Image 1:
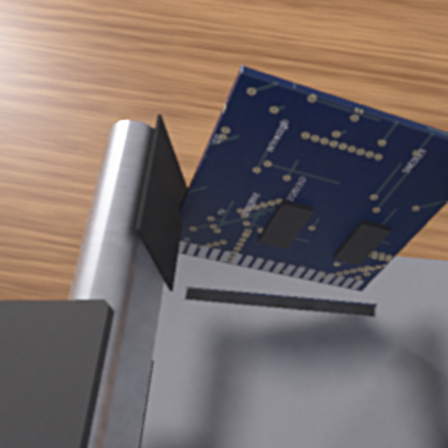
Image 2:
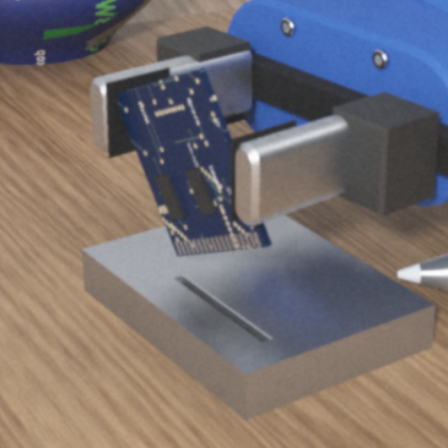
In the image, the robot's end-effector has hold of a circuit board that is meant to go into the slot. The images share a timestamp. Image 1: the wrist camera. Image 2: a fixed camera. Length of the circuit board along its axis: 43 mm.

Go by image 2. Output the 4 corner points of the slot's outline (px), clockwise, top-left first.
(173, 277), (181, 274), (271, 338), (262, 341)

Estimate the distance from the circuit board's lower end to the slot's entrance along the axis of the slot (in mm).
15.6

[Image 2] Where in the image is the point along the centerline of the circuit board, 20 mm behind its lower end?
(192, 173)

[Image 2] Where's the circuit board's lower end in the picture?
(222, 251)

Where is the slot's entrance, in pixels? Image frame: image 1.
(279, 301)

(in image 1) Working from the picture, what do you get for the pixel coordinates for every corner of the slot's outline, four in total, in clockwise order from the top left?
(187, 287), (375, 305), (374, 316), (184, 298)

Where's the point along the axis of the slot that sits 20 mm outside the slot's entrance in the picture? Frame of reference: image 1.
(271, 258)

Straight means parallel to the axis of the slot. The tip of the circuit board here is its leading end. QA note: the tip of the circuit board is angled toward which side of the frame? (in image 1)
Left

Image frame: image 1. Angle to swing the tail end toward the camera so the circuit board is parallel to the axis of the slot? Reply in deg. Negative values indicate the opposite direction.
1

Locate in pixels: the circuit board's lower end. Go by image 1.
(267, 268)

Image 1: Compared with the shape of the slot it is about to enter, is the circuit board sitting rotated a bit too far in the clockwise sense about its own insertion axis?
No

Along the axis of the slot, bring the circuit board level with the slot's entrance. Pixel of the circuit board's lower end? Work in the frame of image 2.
(223, 308)

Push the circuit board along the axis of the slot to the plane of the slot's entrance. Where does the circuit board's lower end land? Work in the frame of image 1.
(274, 301)

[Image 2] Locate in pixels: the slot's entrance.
(220, 306)
